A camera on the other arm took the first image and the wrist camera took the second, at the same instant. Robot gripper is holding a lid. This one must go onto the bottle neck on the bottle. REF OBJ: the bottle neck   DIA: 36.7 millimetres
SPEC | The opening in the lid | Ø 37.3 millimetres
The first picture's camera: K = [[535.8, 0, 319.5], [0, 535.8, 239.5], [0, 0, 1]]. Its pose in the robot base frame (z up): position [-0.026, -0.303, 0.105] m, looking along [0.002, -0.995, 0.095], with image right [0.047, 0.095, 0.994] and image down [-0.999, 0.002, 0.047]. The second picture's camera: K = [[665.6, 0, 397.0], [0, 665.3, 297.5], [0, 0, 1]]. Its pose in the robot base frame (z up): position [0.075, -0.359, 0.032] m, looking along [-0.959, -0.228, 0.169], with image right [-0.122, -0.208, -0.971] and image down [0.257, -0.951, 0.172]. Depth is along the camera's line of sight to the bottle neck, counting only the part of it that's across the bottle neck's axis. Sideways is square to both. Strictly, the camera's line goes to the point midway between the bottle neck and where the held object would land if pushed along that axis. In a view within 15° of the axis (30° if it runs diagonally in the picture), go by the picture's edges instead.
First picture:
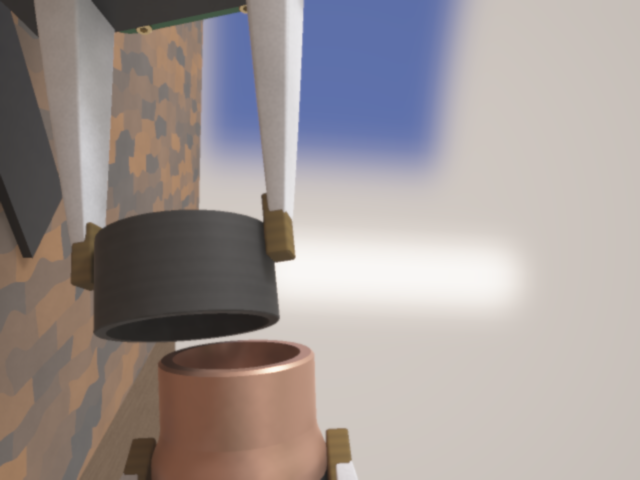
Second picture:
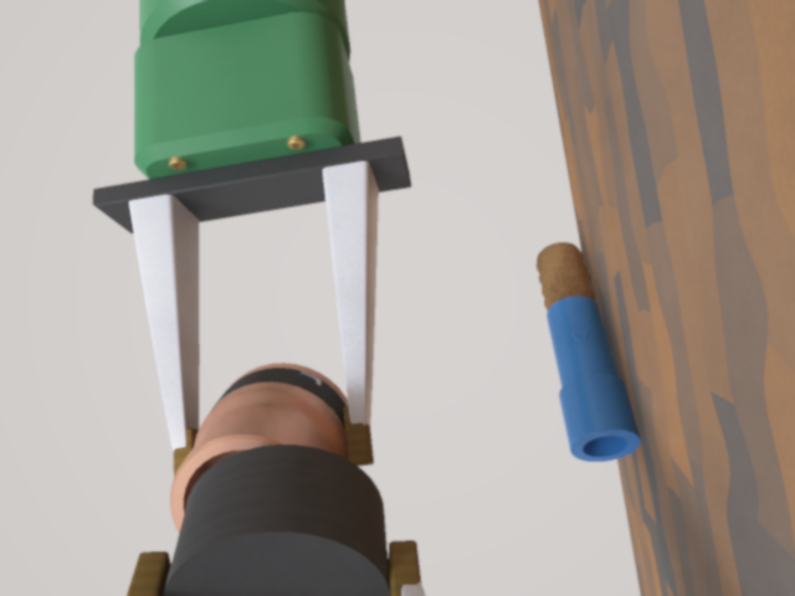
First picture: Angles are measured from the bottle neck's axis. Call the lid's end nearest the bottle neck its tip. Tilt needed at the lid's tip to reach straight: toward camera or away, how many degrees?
Away, 17.9°

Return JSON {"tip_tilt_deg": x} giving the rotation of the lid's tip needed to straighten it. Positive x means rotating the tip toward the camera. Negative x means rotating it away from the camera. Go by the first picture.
{"tip_tilt_deg": -17.9}

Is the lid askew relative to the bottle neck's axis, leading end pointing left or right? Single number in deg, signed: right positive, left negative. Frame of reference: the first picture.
+1.2

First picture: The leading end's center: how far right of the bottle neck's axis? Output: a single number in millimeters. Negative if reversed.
-10.7

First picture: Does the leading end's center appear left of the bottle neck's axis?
Yes

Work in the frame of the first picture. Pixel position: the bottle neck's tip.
(237, 353)

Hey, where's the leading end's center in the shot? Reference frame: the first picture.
(190, 328)

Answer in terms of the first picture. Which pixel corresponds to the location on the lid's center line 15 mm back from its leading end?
(188, 267)

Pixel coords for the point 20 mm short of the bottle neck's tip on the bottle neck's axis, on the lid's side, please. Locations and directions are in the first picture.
(234, 270)

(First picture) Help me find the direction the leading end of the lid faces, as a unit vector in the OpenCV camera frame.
[0.11, 0.95, -0.29]

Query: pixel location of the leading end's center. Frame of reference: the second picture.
(287, 516)

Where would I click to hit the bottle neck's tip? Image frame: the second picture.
(248, 509)

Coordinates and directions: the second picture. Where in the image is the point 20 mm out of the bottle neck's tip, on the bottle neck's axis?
(221, 565)

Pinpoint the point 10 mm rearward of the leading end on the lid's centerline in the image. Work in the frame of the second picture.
(283, 555)

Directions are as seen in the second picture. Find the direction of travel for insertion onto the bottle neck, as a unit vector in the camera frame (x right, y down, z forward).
[0.04, -0.24, 0.97]

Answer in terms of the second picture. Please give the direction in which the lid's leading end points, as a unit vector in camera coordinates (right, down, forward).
[-0.07, -0.51, 0.86]

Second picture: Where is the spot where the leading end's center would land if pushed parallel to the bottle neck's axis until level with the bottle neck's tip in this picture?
(293, 500)

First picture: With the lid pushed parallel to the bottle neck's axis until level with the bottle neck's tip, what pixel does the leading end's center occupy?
(191, 356)

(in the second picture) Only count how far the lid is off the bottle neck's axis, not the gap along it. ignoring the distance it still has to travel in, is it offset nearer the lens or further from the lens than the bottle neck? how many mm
nearer the lens, 6.6 mm

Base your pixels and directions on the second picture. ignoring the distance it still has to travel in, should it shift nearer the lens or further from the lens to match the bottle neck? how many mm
further from the lens, 6.6 mm
